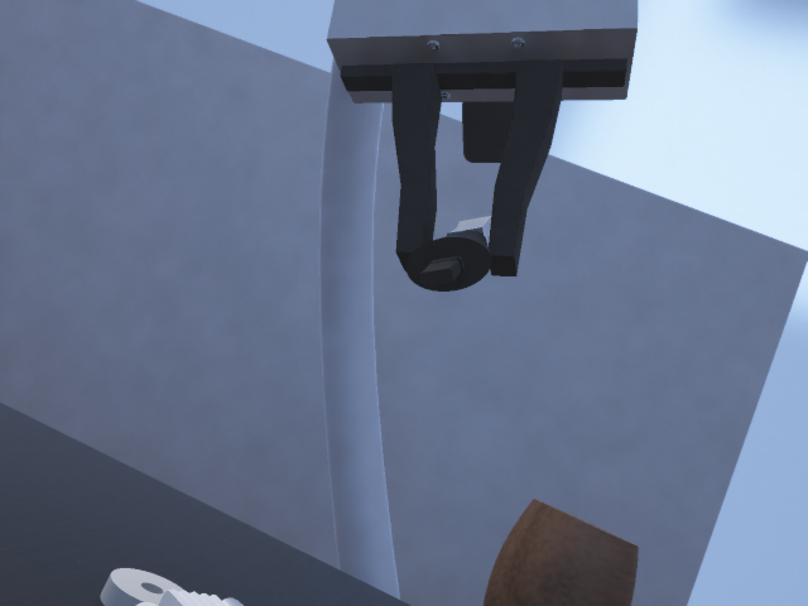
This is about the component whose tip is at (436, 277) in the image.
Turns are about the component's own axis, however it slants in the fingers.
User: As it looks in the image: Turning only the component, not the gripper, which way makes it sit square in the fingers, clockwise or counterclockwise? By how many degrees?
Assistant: 12° clockwise

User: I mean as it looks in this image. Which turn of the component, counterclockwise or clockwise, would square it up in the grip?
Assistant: Clockwise

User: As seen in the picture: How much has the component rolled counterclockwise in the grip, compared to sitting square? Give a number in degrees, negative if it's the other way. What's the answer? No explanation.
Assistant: +12
